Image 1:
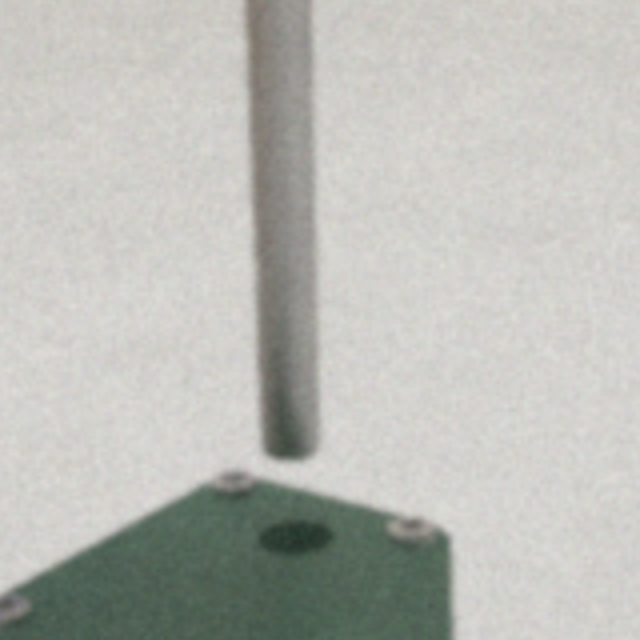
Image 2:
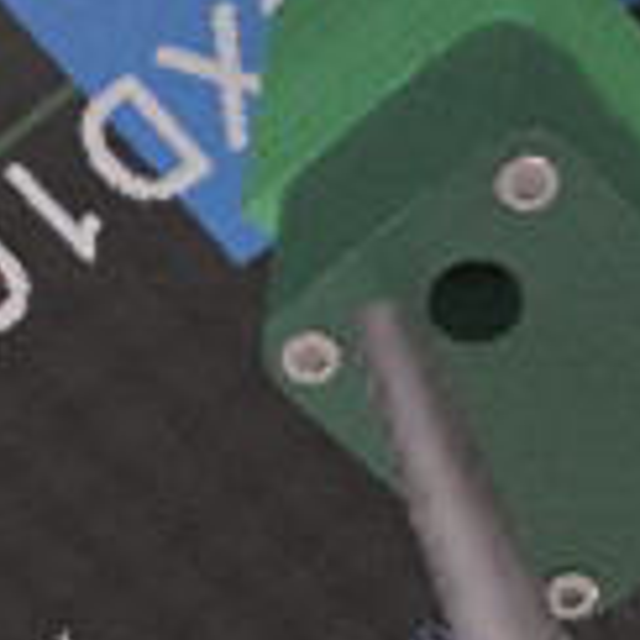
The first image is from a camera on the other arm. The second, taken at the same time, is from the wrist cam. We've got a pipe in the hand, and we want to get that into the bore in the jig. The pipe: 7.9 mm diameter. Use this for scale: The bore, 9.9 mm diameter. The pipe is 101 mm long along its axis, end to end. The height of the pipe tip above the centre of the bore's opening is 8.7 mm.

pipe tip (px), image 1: (290, 446)
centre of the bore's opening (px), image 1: (296, 537)
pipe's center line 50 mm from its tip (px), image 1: (280, 83)
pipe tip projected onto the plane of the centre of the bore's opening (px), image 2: (390, 293)

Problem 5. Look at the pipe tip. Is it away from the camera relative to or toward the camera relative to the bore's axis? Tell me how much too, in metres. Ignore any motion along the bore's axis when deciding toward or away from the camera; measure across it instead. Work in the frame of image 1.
away, 0.0087 m

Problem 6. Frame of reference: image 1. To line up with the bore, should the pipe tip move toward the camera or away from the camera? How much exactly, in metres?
toward, 0.0087 m

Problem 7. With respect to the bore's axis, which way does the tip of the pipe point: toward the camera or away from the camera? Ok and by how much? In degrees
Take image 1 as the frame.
away, 9°

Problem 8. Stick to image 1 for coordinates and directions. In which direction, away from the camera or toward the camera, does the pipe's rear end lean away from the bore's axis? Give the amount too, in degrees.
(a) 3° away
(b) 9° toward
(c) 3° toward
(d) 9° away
b
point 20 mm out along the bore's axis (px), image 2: (488, 401)
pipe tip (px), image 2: (392, 334)
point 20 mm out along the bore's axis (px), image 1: (288, 388)

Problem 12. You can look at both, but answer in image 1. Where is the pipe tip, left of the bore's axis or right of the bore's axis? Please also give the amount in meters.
left, 0.0001 m
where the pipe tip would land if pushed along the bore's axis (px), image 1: (294, 508)
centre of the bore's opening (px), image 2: (475, 302)
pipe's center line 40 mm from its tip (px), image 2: (484, 573)

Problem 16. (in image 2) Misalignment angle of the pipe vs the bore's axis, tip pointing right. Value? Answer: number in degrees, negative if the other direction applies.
-9

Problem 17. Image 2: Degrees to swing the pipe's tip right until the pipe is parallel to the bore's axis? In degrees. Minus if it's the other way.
+9
